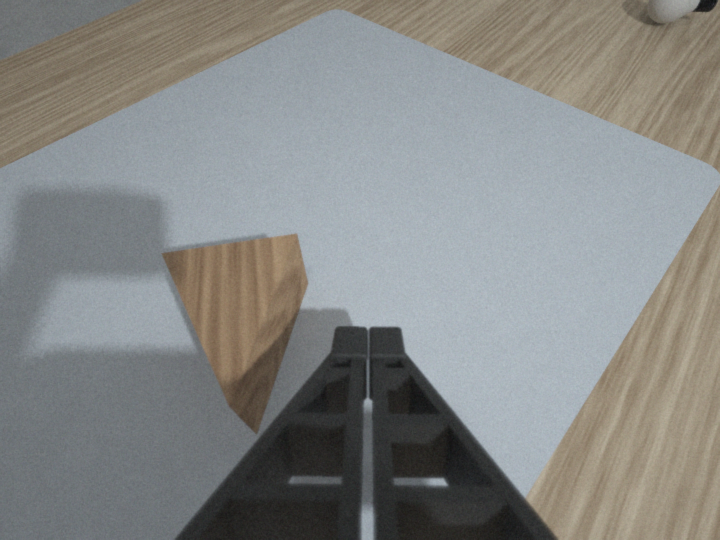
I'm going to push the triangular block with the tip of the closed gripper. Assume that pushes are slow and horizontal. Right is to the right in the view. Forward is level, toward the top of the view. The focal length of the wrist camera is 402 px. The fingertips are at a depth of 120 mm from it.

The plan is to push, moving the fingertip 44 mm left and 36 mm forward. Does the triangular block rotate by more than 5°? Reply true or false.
true
